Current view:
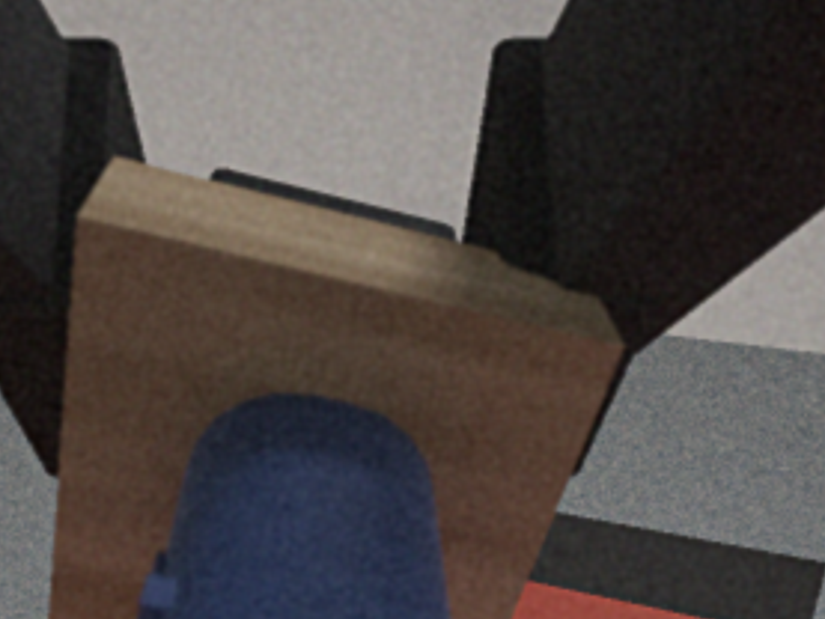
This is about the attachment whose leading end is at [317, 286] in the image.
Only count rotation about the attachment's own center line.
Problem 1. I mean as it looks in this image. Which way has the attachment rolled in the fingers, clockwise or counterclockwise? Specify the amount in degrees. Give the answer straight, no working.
13.2° clockwise
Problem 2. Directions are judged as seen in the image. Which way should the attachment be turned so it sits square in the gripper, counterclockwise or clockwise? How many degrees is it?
13.2° counterclockwise
